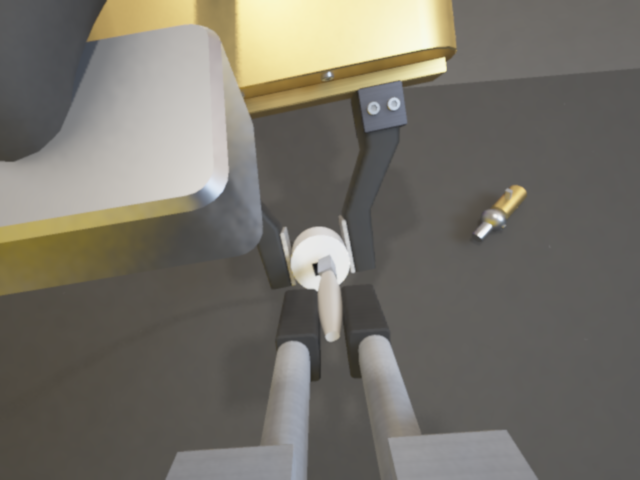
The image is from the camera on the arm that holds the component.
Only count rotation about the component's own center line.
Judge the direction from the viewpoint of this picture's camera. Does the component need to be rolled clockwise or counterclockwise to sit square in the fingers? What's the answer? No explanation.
Clockwise
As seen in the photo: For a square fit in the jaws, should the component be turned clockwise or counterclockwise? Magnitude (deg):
Clockwise, 21°
